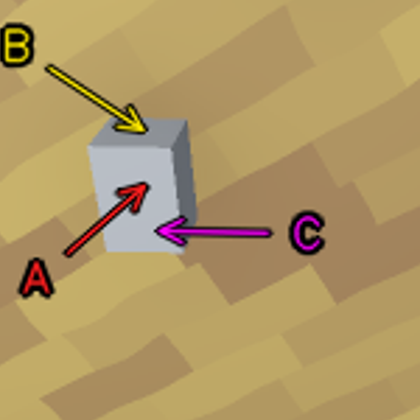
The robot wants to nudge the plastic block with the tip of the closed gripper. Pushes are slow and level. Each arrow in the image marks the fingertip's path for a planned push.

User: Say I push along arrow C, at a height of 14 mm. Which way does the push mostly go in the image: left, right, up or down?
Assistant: left

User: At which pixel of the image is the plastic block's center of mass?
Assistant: (147, 184)

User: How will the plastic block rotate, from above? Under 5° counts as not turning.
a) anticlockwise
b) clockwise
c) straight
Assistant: b
